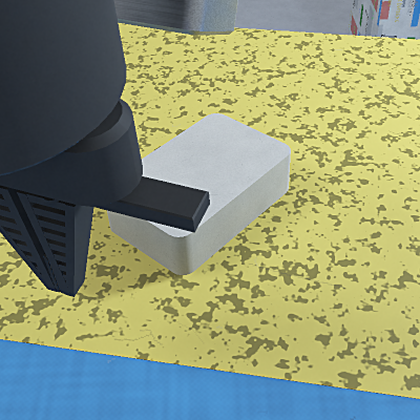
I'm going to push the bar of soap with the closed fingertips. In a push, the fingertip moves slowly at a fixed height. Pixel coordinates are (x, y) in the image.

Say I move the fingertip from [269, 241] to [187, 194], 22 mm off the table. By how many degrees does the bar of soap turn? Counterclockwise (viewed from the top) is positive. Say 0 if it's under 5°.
-23
